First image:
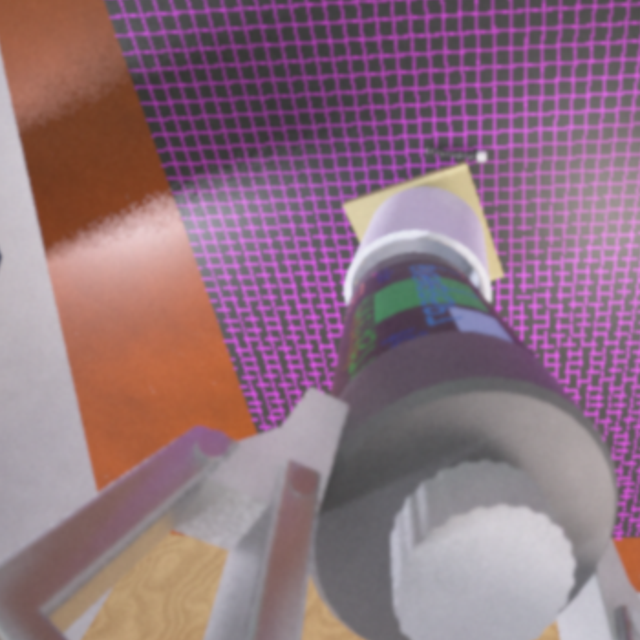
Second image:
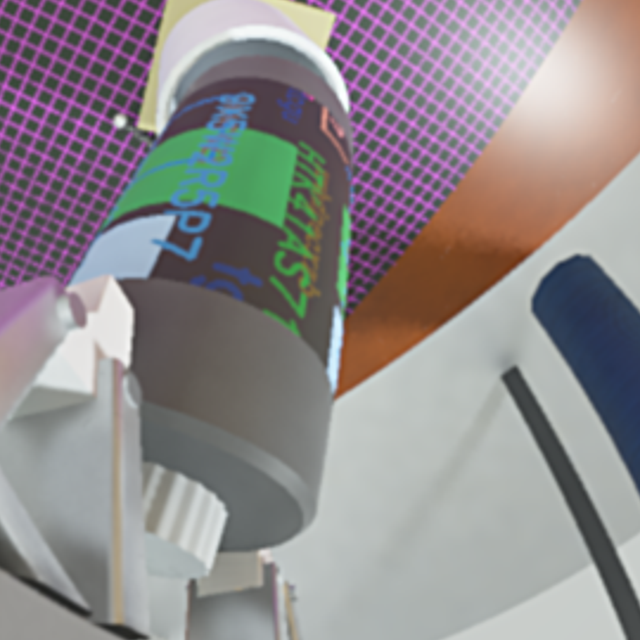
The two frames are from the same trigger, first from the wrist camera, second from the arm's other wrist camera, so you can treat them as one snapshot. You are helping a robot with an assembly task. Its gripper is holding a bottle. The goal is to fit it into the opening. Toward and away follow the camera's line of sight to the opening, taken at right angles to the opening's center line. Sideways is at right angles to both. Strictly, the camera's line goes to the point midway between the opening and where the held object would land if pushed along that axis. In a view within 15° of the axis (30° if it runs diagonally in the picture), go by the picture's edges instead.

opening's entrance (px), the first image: (418, 297)
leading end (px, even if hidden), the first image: (414, 316)
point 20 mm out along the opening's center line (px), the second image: (262, 143)
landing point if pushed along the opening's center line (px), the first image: (416, 299)
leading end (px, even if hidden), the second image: (263, 136)
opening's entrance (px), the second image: (254, 122)
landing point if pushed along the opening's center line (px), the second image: (257, 121)
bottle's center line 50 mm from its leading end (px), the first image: (425, 357)
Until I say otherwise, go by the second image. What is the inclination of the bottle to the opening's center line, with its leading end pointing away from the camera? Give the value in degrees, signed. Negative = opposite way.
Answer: 0
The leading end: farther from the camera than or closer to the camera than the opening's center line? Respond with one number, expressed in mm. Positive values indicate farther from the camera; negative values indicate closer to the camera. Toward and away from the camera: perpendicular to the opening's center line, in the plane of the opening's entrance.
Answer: 0.0
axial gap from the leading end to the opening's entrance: 15.6 mm
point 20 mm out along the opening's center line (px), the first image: (414, 319)
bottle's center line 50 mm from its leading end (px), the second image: (237, 221)
